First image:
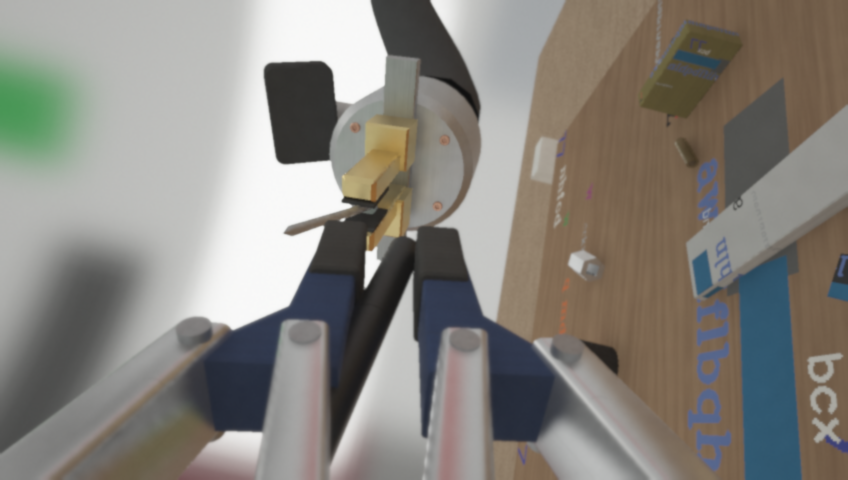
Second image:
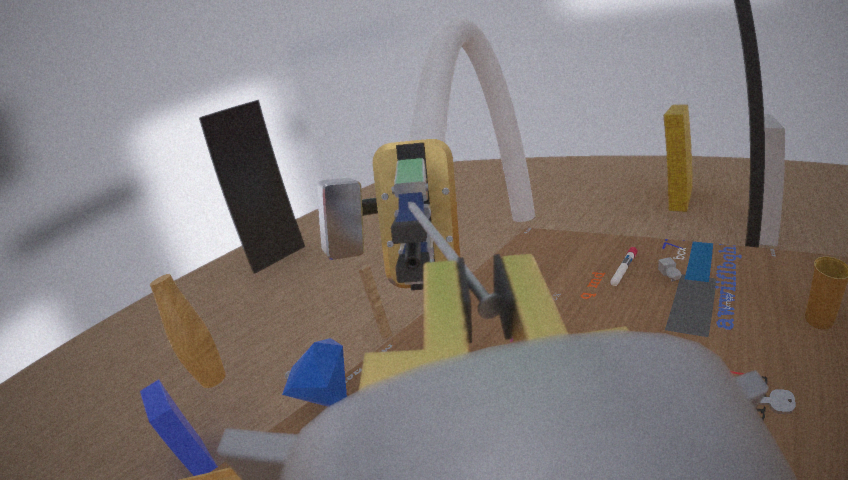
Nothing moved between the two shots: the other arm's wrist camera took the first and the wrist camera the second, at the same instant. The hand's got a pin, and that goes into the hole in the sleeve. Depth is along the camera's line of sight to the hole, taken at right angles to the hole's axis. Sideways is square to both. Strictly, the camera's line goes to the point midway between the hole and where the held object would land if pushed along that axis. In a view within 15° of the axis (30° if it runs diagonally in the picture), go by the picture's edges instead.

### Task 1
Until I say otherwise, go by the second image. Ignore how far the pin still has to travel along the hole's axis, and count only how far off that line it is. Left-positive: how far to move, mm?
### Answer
-3.3 mm
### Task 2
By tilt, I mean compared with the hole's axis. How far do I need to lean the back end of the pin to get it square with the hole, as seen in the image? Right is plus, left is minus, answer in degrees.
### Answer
-17.0°
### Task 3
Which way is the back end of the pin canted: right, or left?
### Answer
It's canted right.
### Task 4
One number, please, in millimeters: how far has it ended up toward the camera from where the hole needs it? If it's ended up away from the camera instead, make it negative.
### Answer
+31.2 mm
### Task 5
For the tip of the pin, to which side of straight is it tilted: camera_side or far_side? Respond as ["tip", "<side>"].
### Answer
["tip", "far_side"]
